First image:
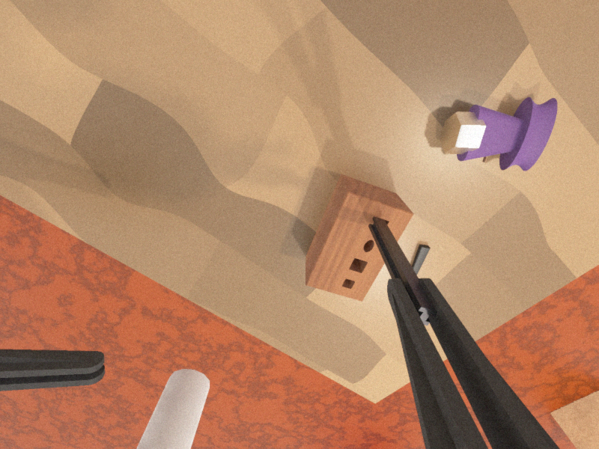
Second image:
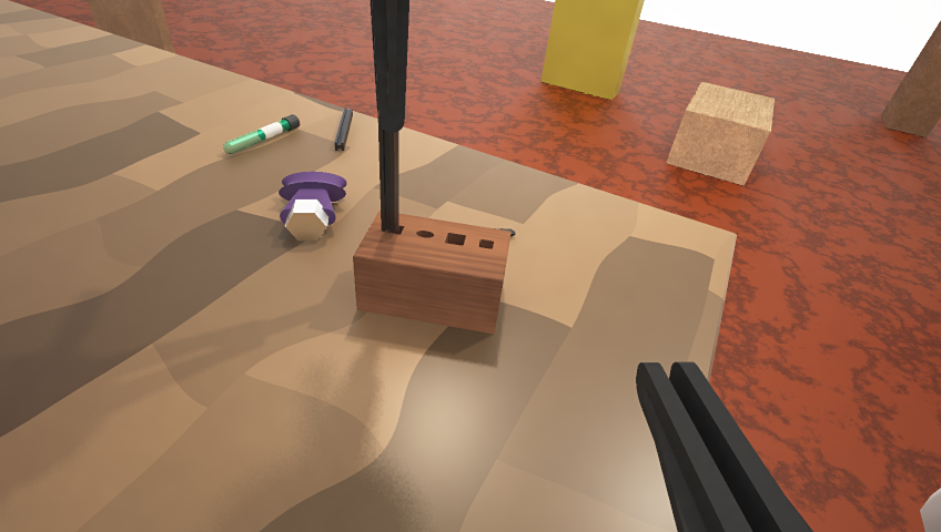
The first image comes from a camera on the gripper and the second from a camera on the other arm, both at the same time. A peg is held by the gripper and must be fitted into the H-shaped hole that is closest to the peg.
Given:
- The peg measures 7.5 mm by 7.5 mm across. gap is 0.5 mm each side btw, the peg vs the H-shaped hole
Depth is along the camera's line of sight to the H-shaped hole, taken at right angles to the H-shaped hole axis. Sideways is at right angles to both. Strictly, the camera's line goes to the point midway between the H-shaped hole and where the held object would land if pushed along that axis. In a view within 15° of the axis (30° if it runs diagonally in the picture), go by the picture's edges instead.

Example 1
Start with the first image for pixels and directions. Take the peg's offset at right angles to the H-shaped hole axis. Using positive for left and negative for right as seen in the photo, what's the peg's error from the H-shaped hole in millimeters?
+1.7 mm
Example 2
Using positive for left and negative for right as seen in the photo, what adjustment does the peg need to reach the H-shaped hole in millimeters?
-1.7 mm
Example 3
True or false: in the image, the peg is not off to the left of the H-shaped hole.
False
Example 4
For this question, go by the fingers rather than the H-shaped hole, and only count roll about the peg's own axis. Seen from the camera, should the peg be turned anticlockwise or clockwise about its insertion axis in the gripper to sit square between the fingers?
Anticlockwise
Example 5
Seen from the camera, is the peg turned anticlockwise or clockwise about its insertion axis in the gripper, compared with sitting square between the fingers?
Clockwise
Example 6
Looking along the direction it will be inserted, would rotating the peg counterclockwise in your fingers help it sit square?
Yes
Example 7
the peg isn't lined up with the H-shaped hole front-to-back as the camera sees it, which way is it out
forward, toward the camera
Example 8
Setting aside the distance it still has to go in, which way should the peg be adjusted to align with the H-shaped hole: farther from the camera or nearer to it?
Farther
